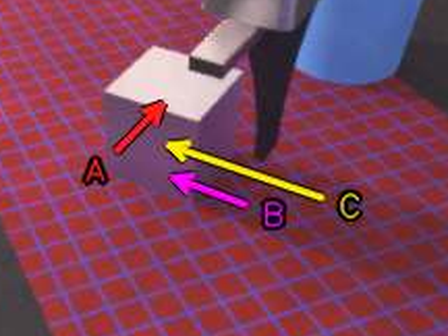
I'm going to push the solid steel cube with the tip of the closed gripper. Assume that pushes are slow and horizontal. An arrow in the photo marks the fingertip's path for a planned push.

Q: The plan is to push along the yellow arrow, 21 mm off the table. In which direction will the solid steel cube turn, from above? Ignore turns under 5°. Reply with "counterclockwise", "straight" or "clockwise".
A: clockwise
